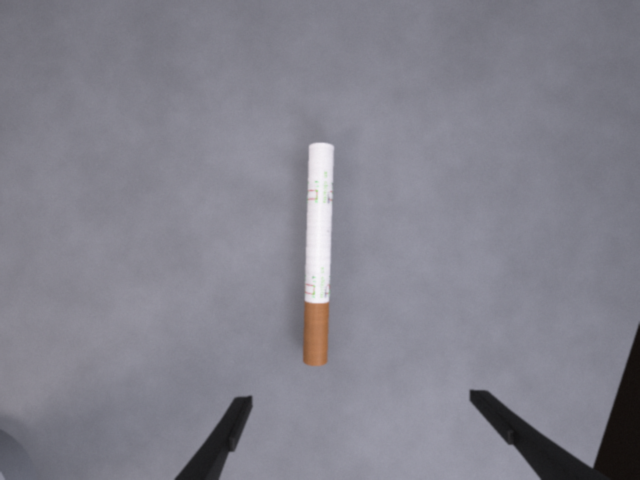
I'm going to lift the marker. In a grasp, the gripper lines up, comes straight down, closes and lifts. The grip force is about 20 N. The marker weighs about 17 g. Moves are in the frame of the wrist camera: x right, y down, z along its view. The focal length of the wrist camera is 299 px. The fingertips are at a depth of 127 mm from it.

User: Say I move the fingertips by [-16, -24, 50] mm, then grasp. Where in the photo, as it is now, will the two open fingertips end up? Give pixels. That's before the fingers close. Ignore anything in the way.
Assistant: [245, 315] and [400, 311]

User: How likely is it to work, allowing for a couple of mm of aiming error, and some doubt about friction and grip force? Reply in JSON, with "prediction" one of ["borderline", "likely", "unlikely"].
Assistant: {"prediction": "unlikely"}
